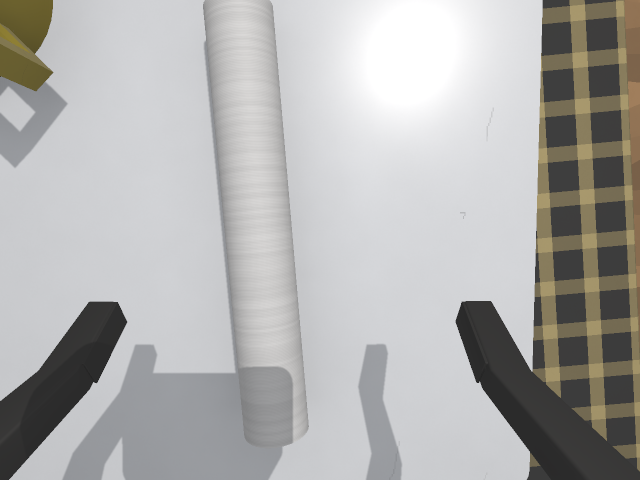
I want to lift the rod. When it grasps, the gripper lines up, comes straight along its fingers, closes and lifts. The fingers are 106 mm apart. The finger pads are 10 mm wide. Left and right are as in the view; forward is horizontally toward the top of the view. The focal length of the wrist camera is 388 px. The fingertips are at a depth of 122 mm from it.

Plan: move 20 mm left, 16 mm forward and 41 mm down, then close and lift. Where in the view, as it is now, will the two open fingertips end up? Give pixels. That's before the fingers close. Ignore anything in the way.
(124, 249) and (376, 249)

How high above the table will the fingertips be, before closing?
39 mm

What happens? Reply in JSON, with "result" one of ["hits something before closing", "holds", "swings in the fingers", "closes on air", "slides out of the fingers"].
{"result": "closes on air"}

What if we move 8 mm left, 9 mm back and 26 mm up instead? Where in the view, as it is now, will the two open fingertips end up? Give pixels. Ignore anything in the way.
(38, 374) and (462, 374)

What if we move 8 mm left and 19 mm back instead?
(100, 371) and (432, 371)

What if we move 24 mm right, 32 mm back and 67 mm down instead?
(243, 342) and (458, 342)

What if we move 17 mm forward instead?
(121, 257) and (459, 256)
